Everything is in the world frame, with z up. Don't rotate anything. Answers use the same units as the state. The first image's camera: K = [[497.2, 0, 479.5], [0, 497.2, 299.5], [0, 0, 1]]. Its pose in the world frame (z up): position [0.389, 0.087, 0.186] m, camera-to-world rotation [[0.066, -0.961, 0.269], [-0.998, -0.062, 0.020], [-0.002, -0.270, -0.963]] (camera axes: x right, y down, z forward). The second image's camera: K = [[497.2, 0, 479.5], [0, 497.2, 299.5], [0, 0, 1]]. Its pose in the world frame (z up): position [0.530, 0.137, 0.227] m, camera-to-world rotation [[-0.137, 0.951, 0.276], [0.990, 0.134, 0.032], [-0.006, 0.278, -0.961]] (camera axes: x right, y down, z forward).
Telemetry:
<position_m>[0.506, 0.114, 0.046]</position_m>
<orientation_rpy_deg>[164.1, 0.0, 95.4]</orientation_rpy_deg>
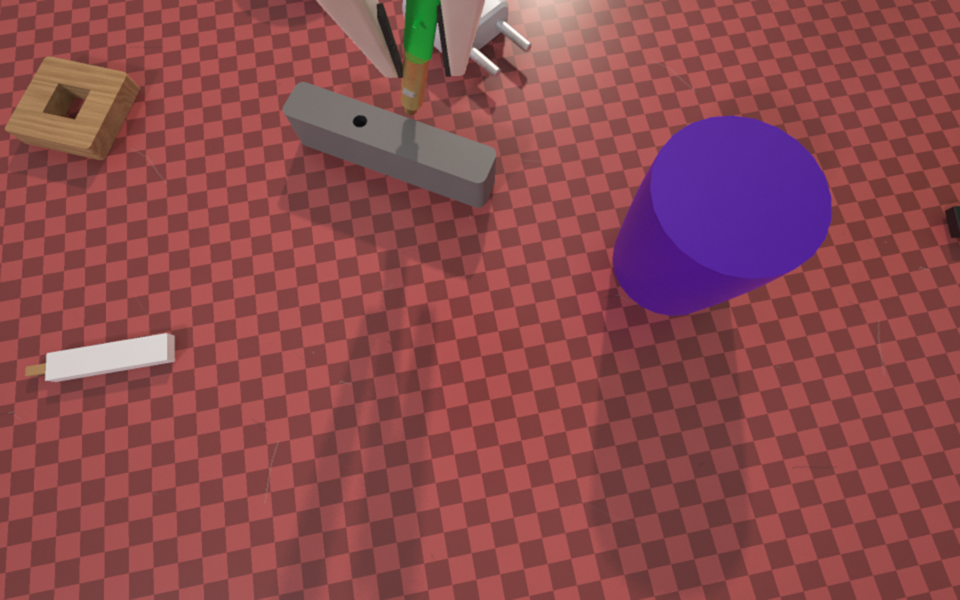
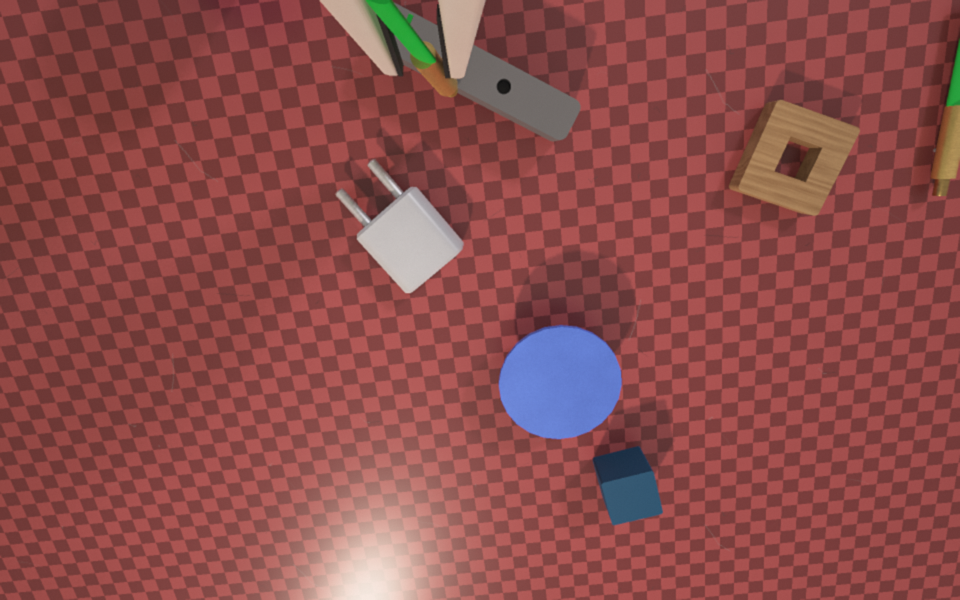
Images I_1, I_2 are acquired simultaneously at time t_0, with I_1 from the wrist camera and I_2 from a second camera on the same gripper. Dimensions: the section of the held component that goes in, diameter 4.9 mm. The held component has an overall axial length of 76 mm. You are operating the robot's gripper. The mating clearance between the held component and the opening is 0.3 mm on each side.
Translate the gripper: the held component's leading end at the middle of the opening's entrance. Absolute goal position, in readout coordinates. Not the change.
[0.501, 0.134, 0.043]
